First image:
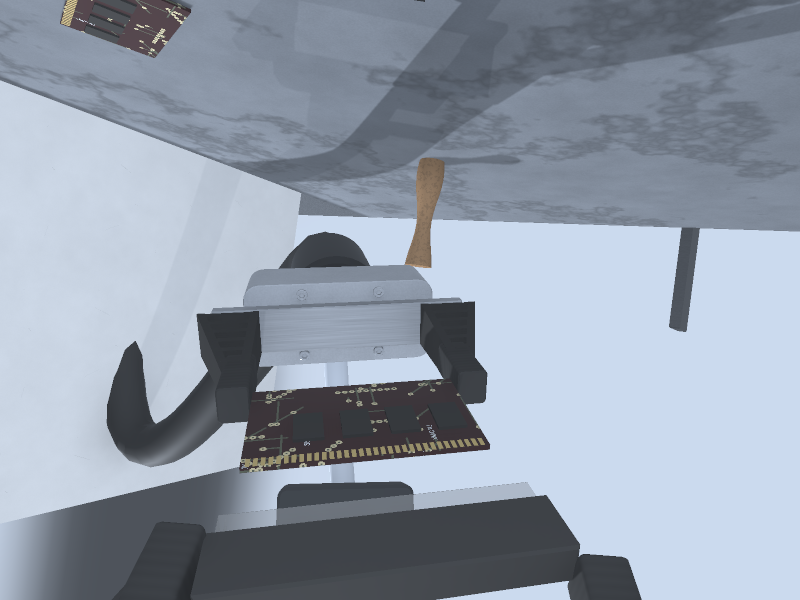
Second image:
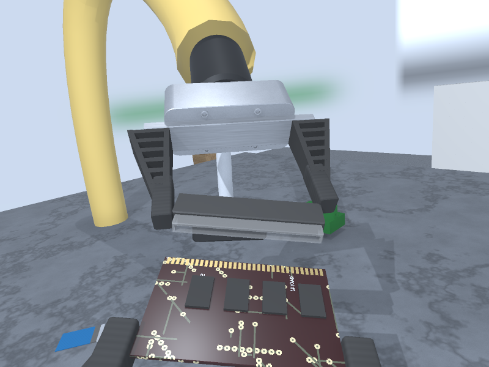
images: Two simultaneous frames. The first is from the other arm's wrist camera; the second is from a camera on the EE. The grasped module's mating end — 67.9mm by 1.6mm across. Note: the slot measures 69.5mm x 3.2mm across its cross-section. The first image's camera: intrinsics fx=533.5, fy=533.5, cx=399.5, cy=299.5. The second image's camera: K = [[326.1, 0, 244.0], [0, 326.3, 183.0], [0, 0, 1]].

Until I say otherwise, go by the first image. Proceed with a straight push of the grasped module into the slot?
Yes. It's lined up and straight, so guide it straight in.
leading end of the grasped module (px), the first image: (369, 458)
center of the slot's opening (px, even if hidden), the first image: (380, 507)
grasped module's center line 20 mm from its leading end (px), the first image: (361, 421)
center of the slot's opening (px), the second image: (247, 233)
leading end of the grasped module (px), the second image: (244, 263)
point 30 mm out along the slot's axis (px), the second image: (243, 282)
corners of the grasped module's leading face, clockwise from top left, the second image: (168, 256), (322, 268), (321, 271), (168, 259)
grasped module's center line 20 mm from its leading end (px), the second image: (241, 303)
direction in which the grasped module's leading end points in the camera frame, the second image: [0.05, -0.52, 0.85]
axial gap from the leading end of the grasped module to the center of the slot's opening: 19.8 mm
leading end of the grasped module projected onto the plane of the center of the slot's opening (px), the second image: (247, 233)
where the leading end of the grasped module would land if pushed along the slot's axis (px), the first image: (380, 507)
